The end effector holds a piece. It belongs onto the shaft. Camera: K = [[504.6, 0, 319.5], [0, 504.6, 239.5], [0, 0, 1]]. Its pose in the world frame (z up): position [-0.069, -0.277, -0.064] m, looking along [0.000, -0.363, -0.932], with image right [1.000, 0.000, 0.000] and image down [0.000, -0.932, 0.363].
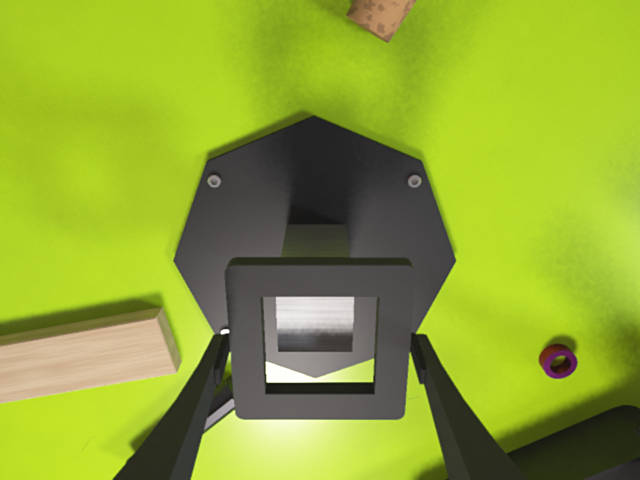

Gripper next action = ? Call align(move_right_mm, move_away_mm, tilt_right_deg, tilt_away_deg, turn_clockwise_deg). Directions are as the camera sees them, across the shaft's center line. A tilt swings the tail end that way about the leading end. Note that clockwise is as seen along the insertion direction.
align(-1.7, -0.5, 0, 0, 0)
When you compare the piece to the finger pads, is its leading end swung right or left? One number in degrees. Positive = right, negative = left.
0
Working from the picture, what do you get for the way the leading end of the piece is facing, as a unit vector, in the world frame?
[0.00, 0.00, -1.00]
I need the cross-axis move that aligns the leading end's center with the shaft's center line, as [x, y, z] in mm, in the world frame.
[-1.7, 0.5, 0.0]
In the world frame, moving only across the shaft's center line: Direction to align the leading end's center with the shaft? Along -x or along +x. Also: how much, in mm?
-x, 2 mm
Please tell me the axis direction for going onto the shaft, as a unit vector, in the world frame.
[0.00, 0.00, -1.00]
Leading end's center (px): (320, 336)
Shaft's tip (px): (315, 319)
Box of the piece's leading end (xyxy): [227, 256, 412, 406]
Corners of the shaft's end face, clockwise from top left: (275, 284), (354, 284), (352, 351), (277, 351)
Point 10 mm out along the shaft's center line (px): (314, 335)
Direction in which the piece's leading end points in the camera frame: [0.00, -0.37, 0.93]
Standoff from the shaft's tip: 10 mm
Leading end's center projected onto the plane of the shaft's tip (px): (320, 320)
